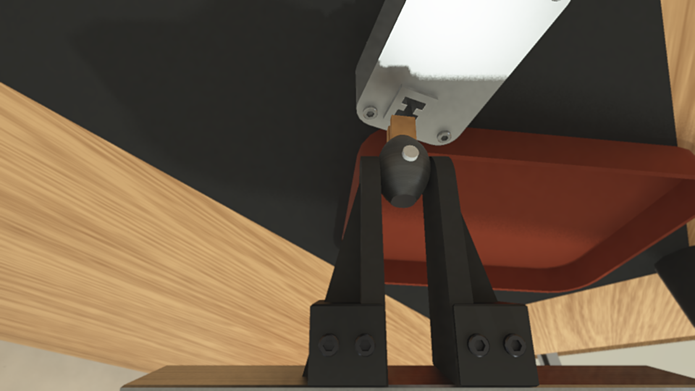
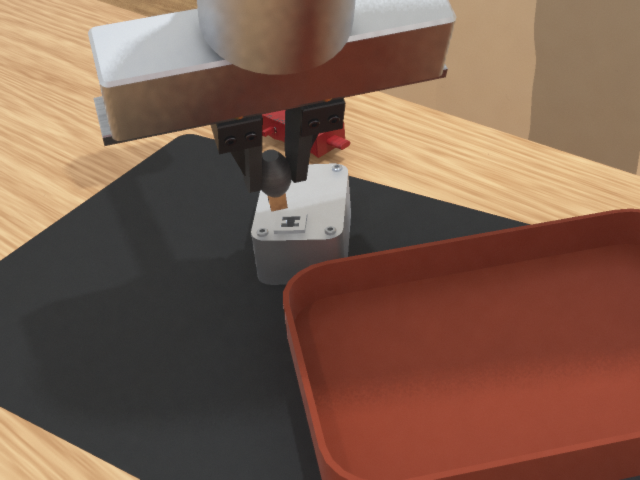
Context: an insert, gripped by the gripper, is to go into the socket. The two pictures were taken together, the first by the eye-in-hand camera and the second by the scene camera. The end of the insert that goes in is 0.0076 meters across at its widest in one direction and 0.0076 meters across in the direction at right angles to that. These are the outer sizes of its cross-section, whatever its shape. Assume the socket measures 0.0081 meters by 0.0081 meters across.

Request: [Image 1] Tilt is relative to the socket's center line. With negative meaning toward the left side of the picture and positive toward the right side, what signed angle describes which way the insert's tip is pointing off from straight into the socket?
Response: +6°
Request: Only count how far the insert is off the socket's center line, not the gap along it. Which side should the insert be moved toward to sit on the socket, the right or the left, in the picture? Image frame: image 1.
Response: right
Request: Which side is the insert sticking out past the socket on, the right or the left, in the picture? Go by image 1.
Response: left
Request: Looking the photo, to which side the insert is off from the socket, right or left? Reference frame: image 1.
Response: Left
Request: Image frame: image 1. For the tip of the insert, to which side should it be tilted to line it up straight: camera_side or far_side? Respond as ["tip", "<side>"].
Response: ["tip", "far_side"]
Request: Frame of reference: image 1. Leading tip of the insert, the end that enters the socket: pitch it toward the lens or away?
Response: Away
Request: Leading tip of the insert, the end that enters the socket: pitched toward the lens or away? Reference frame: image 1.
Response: Toward the lens
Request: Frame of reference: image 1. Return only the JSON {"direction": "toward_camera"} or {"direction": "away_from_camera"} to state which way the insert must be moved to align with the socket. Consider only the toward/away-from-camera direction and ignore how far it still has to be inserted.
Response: {"direction": "away_from_camera"}
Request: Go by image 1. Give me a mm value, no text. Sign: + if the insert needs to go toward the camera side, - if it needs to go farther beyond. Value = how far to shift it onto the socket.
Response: -2.6
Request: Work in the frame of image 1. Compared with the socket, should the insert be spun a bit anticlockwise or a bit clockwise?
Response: clockwise
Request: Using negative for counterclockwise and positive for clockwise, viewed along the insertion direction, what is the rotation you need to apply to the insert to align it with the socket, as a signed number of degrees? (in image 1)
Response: +16°
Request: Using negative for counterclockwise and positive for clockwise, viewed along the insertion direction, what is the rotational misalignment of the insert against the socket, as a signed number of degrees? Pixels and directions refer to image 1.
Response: -16°
